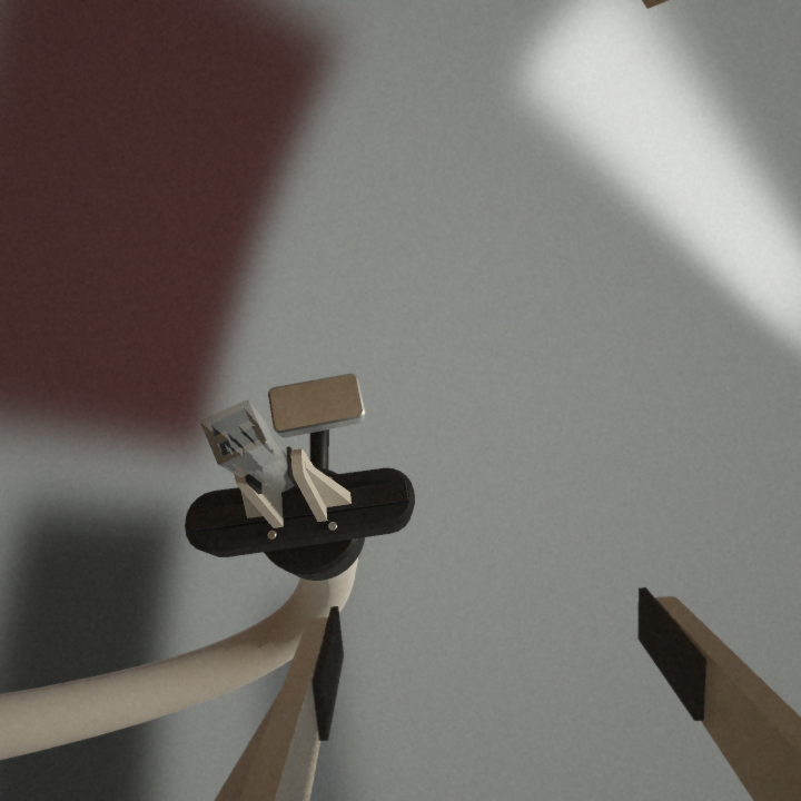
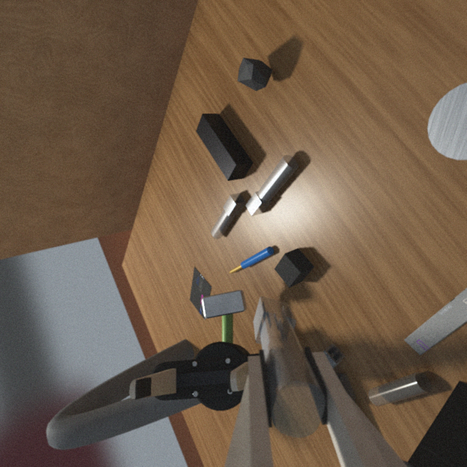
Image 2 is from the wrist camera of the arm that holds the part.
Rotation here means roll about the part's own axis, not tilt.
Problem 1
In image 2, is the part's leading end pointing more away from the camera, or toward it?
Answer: away
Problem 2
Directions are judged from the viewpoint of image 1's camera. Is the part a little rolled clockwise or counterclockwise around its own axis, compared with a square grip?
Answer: counterclockwise
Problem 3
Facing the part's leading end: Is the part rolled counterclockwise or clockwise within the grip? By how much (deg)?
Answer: counterclockwise, 19°
